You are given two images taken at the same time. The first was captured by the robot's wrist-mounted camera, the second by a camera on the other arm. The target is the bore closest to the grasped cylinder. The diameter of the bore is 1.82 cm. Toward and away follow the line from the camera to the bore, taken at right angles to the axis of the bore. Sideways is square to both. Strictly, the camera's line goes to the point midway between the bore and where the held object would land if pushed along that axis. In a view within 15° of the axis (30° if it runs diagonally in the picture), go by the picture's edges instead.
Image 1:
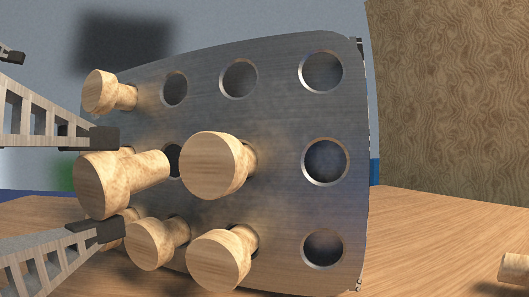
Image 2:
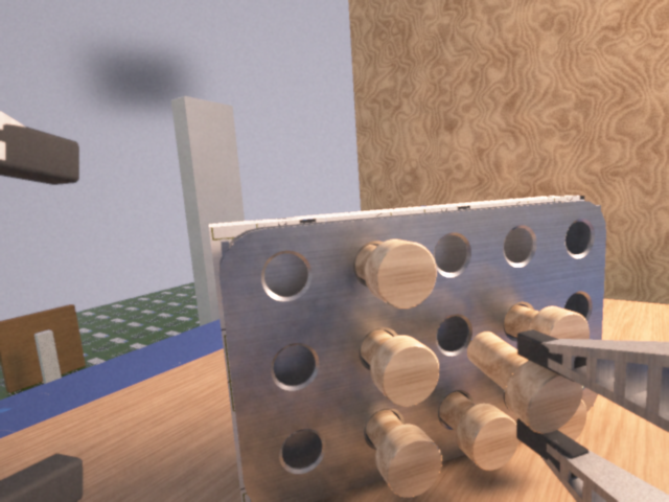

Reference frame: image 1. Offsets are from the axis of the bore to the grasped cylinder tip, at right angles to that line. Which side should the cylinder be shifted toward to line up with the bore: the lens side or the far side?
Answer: the far side
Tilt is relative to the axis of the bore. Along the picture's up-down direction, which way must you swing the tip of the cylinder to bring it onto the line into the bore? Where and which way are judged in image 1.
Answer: Downward
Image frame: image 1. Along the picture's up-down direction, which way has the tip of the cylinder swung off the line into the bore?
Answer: Upward
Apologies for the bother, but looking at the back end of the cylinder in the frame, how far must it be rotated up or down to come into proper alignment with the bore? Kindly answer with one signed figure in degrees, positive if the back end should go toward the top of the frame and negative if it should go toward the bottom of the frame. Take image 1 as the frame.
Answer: +9.0°
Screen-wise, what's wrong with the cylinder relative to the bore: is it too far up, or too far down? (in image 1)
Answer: It's too far down on the screen.
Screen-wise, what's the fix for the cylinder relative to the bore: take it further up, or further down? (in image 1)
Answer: Take it further up on the screen.
